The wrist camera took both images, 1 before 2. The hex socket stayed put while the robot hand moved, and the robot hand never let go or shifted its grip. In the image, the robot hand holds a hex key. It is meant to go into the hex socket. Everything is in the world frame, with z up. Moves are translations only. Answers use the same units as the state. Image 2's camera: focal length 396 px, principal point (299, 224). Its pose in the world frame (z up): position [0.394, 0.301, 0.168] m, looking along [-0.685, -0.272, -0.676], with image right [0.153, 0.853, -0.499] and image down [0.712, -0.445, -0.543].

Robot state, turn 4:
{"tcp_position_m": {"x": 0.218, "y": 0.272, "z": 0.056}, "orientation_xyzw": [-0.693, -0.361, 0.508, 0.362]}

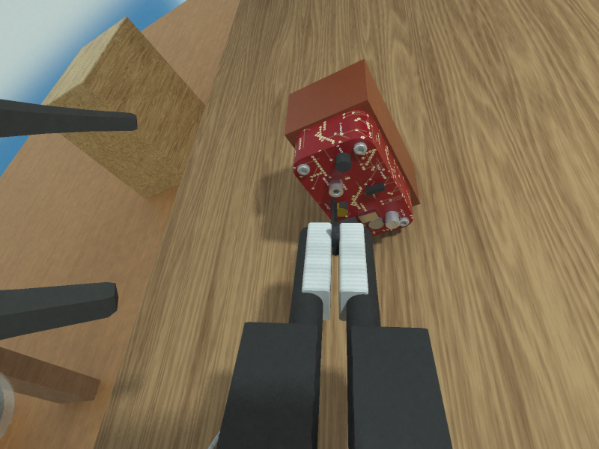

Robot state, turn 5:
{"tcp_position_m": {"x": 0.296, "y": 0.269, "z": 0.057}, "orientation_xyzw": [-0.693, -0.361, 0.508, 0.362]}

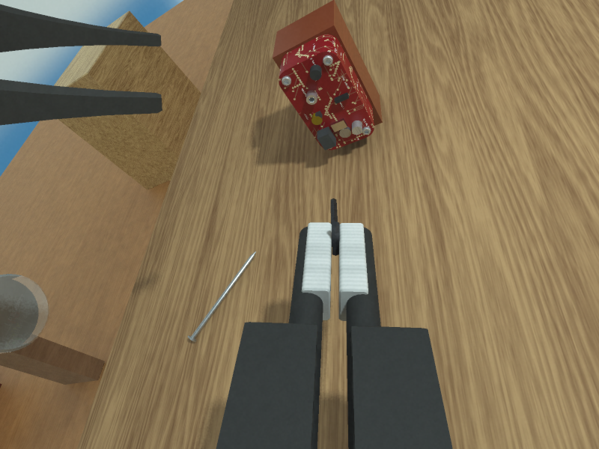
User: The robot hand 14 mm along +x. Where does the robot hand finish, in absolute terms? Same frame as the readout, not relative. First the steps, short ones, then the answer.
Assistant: Now at {"x": 0.296, "y": 0.269, "z": 0.057}
Move by {"x": 0.014, "y": 0.000, "z": 0.000}
x: 0.296 + 0.014 = 0.310
y: 0.269 + 0.000 = 0.269
z: 0.057 + 0.000 = 0.057
Answer: {"x": 0.310, "y": 0.269, "z": 0.057}

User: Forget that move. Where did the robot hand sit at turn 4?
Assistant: {"x": 0.218, "y": 0.272, "z": 0.056}

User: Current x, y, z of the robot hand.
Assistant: {"x": 0.296, "y": 0.269, "z": 0.057}

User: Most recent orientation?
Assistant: [-0.693, -0.361, 0.508, 0.362]
